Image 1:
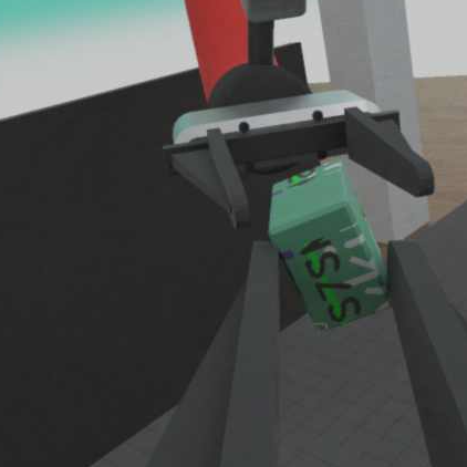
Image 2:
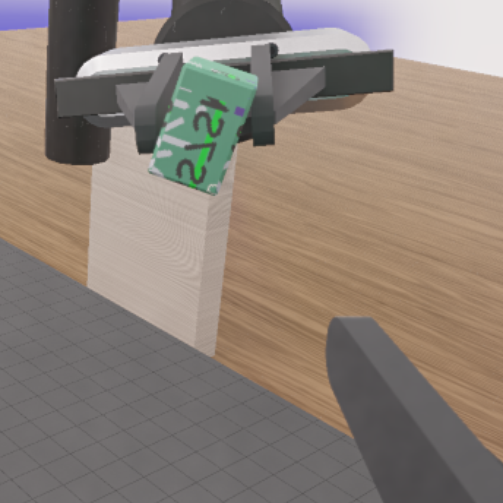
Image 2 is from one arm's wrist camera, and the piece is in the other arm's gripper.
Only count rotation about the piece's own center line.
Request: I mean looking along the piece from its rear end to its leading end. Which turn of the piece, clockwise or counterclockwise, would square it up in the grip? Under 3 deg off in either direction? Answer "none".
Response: Clockwise
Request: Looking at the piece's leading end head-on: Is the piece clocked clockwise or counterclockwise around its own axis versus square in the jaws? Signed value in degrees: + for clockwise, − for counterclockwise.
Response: 23
